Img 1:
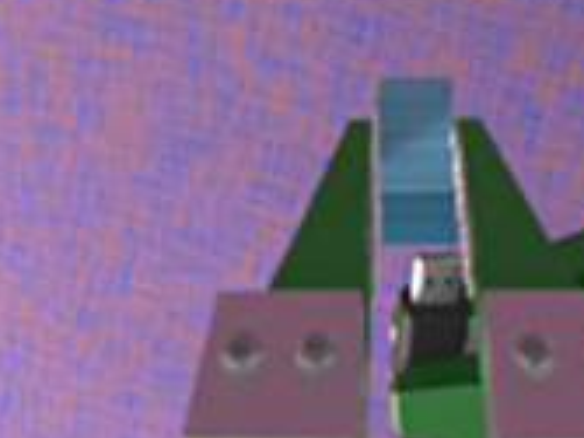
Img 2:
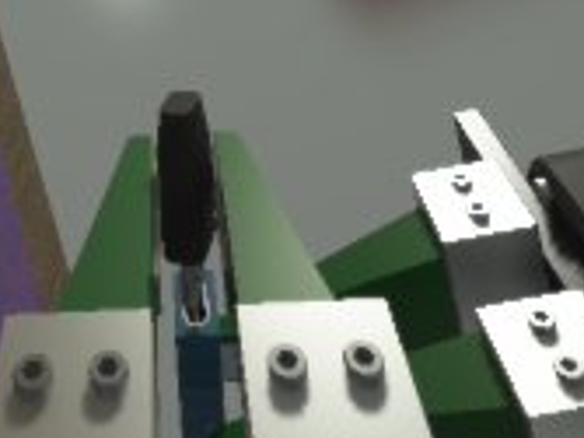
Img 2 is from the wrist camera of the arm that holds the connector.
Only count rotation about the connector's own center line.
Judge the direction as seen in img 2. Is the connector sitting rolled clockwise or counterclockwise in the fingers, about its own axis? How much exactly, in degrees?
clockwise, 15.4°

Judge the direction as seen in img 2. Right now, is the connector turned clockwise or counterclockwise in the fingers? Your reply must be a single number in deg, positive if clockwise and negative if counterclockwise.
15.4

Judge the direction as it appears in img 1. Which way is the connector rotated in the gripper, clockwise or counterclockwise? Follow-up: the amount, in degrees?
counterclockwise, 15.4°
